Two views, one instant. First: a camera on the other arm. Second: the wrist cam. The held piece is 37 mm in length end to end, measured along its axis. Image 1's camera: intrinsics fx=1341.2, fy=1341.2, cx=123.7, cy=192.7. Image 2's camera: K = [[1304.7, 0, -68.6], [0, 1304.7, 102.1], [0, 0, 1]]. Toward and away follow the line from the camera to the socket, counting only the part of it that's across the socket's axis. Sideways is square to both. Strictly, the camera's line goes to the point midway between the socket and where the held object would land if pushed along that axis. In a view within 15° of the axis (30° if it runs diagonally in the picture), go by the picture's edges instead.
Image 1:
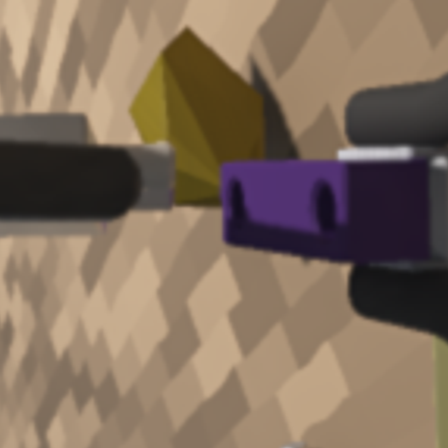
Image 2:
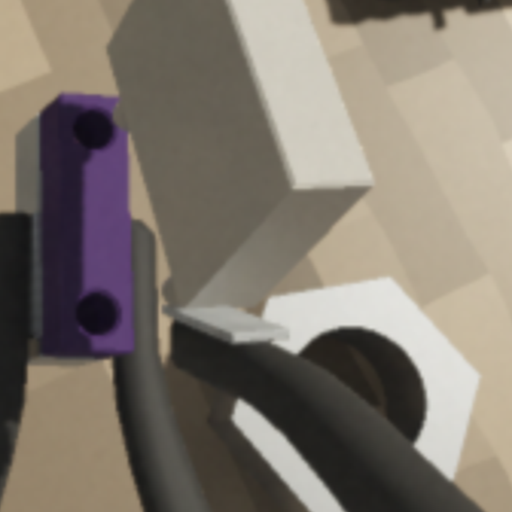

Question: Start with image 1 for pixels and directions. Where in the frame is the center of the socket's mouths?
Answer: (275, 208)
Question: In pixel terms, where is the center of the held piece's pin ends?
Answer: (174, 180)
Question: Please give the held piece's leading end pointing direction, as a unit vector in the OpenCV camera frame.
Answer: [1.00, -0.02, -0.03]
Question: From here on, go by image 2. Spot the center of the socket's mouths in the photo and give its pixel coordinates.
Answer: (96, 219)
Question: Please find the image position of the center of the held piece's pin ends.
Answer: (151, 204)
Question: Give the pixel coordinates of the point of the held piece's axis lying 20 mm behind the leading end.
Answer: (213, 118)
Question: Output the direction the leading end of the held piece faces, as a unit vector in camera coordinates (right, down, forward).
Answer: [-0.21, 0.54, 0.81]
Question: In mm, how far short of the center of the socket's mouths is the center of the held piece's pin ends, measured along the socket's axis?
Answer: 11.1 mm
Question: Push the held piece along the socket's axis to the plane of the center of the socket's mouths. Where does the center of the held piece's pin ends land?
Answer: (120, 220)
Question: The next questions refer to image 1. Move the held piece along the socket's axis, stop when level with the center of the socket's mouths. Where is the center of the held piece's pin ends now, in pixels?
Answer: (274, 176)
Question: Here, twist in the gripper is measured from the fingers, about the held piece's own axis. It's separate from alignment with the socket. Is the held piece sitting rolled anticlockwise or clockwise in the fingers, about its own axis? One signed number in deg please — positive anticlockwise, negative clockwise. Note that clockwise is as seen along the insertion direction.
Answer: -0.3
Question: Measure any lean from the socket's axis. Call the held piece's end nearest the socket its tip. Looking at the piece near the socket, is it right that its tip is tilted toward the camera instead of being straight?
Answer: Yes
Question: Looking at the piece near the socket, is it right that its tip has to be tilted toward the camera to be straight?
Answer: No
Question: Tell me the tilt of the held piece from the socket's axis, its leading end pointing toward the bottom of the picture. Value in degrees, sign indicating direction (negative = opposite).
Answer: 1.0
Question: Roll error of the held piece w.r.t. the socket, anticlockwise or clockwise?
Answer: anticlockwise
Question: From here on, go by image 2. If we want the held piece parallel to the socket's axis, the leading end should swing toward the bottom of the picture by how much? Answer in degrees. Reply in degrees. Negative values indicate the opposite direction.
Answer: -14.6
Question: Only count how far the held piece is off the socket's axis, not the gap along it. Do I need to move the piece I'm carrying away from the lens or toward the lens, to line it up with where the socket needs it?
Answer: I need to move it toward the lens.
